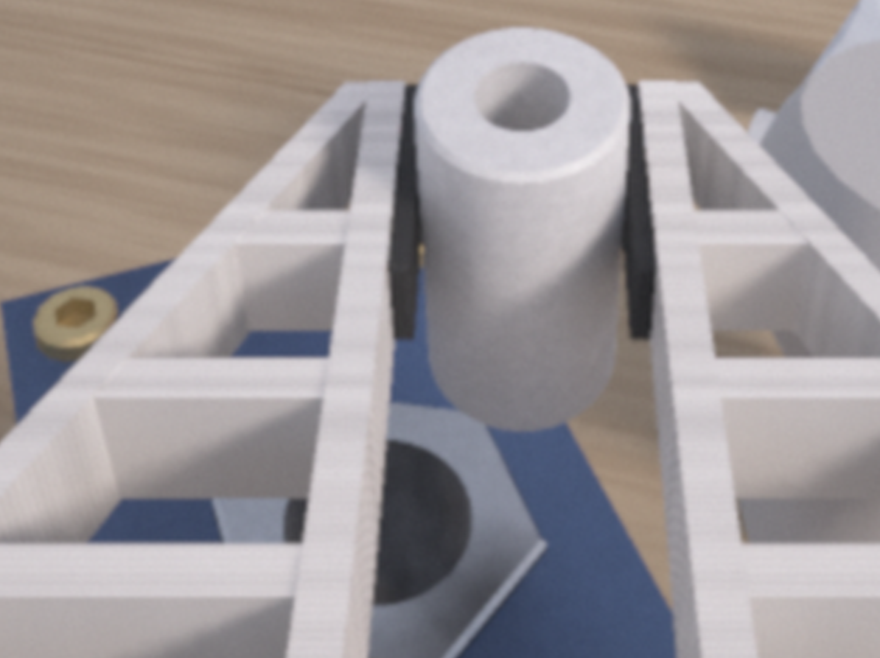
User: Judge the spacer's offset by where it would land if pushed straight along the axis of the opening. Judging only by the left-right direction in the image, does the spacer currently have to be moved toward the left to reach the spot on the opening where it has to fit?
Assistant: Yes

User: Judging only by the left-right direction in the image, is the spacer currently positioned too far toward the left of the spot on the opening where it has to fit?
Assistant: No

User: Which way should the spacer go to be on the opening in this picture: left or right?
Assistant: left

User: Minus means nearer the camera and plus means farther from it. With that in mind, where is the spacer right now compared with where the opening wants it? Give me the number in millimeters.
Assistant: +3.0 mm

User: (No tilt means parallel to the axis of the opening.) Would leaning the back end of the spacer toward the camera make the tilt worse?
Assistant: Yes

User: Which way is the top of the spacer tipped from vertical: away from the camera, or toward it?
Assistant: toward

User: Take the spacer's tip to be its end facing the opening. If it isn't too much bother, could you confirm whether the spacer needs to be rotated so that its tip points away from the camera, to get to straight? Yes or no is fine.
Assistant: No

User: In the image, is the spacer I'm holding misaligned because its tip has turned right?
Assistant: Yes

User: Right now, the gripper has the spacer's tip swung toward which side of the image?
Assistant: Right

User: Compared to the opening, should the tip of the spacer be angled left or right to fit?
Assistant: Left.
